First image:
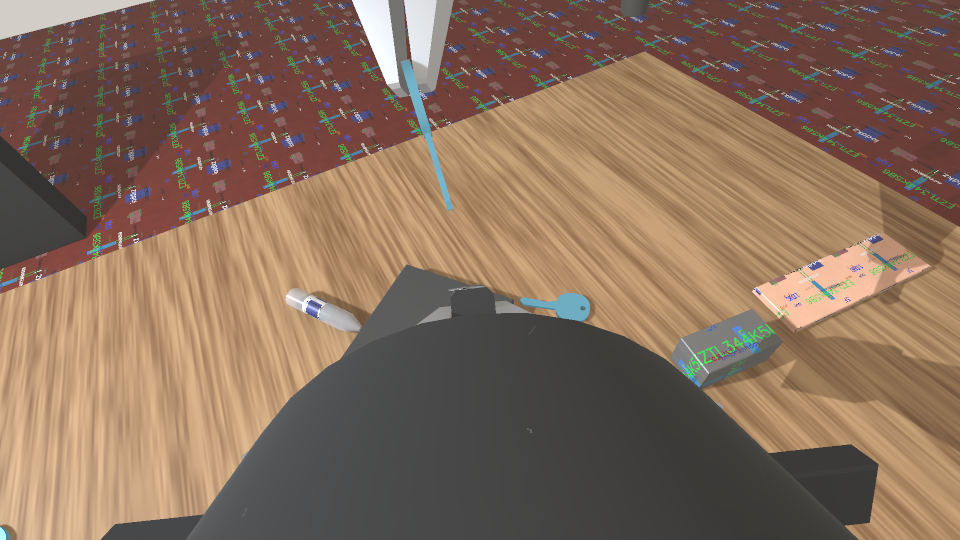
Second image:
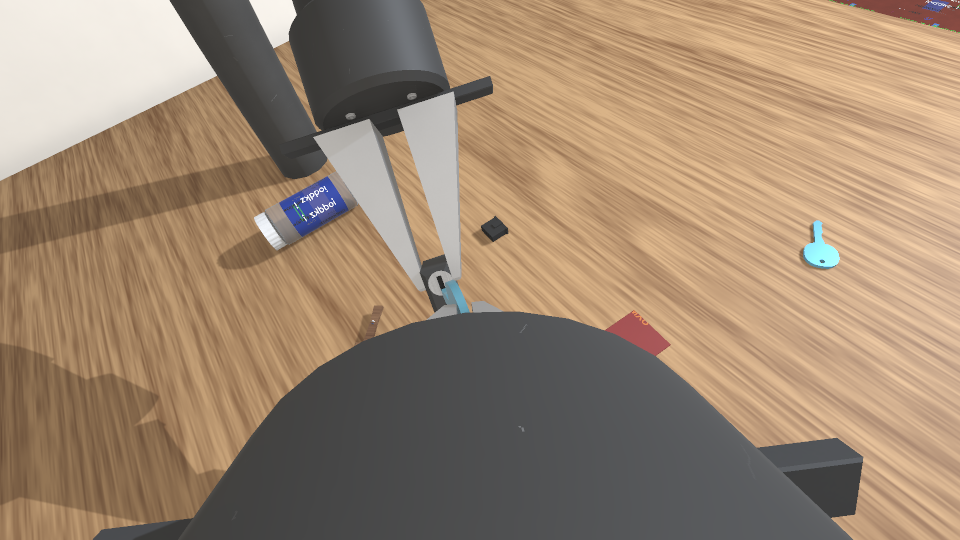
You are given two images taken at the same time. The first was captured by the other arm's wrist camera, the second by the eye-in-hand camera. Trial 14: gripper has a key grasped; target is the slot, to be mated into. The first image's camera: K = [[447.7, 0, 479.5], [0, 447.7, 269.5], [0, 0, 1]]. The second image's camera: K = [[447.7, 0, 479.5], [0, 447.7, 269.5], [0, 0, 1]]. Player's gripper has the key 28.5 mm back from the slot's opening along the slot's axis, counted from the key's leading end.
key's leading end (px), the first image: [450, 210]
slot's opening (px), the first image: [466, 288]
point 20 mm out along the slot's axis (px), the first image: [461, 233]
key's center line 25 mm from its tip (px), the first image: [430, 142]
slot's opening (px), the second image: [441, 283]
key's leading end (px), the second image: [444, 293]
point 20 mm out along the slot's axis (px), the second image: [440, 293]
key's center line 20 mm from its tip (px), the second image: [452, 302]
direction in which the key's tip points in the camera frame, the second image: [-0.23, -0.13, 0.96]
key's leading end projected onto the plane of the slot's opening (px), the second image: [445, 279]
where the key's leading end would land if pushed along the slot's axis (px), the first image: [458, 289]
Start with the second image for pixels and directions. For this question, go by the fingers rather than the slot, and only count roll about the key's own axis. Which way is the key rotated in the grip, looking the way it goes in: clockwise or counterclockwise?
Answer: counterclockwise
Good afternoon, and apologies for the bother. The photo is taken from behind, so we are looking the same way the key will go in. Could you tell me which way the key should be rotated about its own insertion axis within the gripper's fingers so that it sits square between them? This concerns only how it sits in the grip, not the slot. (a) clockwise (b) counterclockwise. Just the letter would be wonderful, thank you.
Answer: a
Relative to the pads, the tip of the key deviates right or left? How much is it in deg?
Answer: 10 deg left
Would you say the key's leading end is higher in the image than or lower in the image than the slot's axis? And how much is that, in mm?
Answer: 2 mm higher
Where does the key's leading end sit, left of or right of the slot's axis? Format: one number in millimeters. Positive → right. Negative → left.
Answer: 2
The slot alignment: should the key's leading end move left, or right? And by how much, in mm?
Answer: 2 mm left
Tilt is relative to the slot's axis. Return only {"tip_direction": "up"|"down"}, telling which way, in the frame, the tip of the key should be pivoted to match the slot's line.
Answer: {"tip_direction": "up"}
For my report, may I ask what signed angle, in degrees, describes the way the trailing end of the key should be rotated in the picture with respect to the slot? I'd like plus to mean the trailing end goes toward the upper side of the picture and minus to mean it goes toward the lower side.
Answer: -5°
